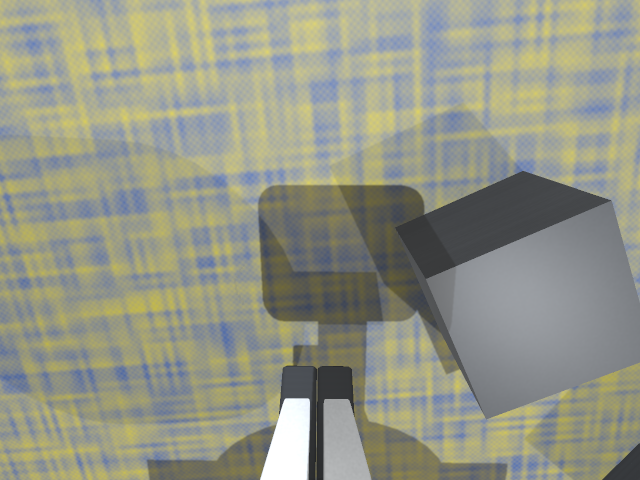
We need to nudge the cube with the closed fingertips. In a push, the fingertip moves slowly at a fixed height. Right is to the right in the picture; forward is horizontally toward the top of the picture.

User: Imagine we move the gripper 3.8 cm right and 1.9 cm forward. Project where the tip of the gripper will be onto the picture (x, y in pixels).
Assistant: (464, 312)

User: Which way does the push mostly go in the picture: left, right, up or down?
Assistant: right

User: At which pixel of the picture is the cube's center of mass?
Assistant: (506, 283)

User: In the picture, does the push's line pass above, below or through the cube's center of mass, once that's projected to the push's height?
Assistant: Through it

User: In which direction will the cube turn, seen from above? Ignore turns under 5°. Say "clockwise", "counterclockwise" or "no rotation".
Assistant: no rotation
